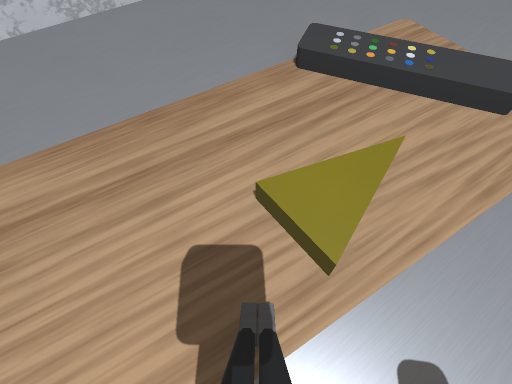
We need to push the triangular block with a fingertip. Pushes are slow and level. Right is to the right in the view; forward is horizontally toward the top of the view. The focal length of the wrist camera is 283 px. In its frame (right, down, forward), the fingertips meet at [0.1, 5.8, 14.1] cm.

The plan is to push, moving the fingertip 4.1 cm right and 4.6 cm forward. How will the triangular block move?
It slides, and turns counterclockwise by about 15° (seen from above).

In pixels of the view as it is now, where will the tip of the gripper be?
[327, 225]
